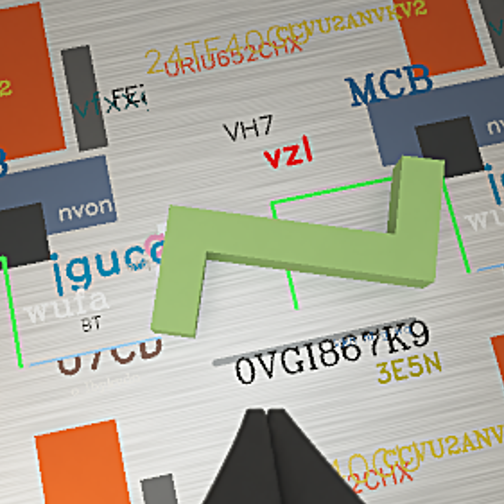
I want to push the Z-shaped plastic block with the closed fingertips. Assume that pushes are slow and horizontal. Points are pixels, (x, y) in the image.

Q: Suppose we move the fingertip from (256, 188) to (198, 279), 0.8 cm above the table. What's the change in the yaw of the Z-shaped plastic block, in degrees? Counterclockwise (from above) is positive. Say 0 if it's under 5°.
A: 27

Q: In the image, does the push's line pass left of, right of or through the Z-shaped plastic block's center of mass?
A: Left of it

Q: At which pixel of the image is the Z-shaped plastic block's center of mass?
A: (298, 247)

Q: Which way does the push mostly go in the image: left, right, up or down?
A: down
